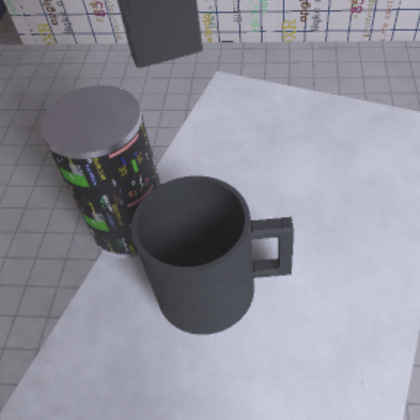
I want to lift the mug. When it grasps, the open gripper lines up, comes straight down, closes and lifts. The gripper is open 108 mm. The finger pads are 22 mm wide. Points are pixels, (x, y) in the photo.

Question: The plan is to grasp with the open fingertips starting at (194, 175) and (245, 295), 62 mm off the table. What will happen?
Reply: It's held firmly, and lifts cleanly.
